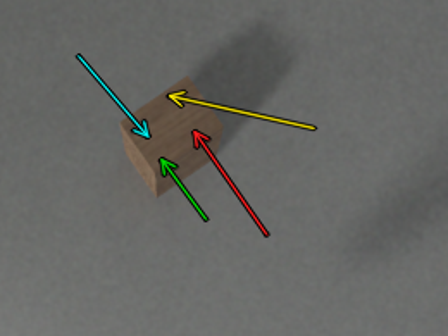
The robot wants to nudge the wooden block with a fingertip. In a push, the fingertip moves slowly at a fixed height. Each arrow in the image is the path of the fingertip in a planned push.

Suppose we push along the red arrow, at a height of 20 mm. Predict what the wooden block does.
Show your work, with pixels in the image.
The push goes from [266, 234] to [194, 131].
In the image, it goes mostly up.
The center of mass is at [171, 141]. Projected to the push's height, it's at [171, 135].
The push's line passes right of the center of mass.
Pushing up, right of the center of mass, turns it counterclockwise.
Answer: It slides, and turns counterclockwise by about 25° (seen from above).
